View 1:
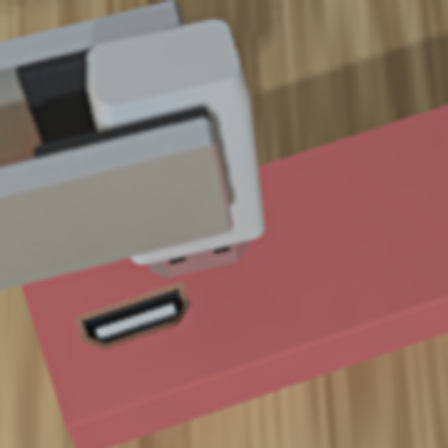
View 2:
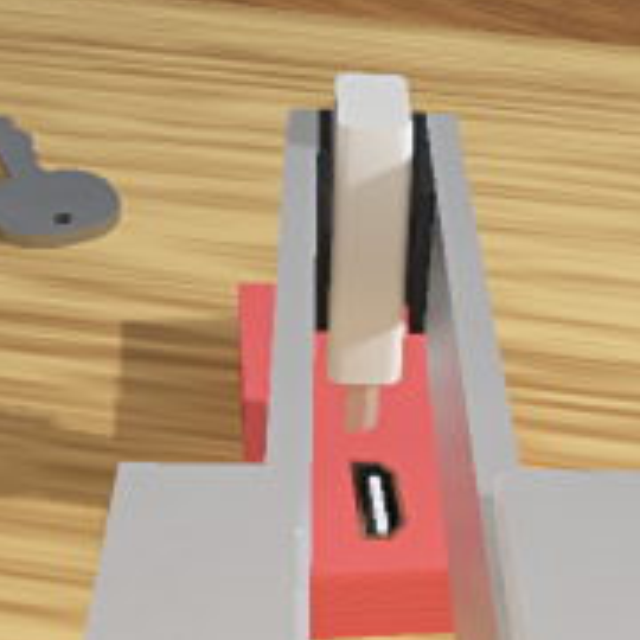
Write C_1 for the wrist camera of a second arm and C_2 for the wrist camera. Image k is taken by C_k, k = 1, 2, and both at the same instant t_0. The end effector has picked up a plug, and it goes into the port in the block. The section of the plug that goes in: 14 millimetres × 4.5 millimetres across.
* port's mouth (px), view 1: [135, 318]
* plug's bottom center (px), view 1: [199, 256]
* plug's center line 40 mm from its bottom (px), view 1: [168, 88]
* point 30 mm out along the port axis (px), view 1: [98, 210]
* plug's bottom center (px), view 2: [359, 403]
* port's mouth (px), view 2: [378, 498]
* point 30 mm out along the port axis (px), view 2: [390, 313]
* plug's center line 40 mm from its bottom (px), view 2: [371, 139]
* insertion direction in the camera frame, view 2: [-0.05, 0.86, 0.51]
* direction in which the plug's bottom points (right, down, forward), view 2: [-0.05, 0.87, 0.48]
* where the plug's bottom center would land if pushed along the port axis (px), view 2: [357, 446]
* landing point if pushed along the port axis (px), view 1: [206, 283]

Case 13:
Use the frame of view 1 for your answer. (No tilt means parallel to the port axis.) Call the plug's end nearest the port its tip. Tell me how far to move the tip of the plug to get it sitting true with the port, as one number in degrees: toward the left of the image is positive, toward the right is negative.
-2°

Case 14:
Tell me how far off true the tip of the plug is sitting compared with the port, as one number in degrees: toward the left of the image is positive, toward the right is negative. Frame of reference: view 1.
2°

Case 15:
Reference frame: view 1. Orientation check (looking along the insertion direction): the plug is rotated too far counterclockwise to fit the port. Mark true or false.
False

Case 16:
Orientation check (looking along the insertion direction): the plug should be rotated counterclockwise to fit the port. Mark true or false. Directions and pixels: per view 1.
True

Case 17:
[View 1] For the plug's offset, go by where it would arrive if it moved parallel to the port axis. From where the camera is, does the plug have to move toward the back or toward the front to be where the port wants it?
front

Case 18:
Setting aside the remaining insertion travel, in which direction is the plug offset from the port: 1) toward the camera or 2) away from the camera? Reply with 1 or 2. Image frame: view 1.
2
